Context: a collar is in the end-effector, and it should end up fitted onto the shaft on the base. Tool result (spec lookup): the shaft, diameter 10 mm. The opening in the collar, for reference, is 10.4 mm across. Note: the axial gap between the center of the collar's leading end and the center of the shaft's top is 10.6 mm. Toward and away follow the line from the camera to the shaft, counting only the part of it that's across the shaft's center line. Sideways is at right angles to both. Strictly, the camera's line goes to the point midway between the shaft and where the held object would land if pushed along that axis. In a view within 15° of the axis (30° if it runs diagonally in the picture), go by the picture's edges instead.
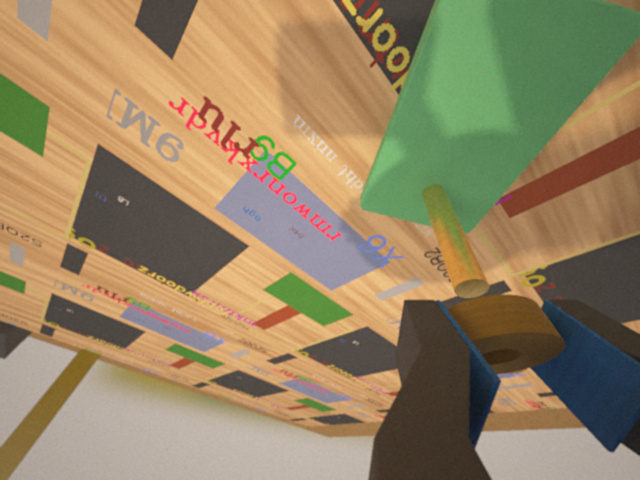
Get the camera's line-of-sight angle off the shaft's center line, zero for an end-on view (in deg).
56°
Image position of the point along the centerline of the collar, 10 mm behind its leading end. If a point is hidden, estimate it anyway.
(498, 357)
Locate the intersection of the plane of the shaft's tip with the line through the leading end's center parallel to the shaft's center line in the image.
(469, 291)
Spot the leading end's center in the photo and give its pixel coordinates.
(481, 321)
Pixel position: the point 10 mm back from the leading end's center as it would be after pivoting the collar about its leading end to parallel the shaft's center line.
(494, 356)
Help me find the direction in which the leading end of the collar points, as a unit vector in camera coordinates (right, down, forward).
[0.02, -0.70, 0.72]
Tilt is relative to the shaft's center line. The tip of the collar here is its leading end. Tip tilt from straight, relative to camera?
4° toward the camera.
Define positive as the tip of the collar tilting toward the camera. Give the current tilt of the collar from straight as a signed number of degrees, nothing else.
4
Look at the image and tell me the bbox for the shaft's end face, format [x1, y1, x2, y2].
[454, 279, 489, 297]
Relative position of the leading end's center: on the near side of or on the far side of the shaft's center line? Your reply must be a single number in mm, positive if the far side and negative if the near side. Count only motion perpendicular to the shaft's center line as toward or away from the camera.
1.1
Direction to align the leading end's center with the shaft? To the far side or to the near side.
near side
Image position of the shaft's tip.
(471, 288)
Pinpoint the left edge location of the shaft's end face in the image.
(454, 292)
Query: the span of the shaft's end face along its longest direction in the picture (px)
36 px
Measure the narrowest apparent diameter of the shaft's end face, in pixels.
18 px
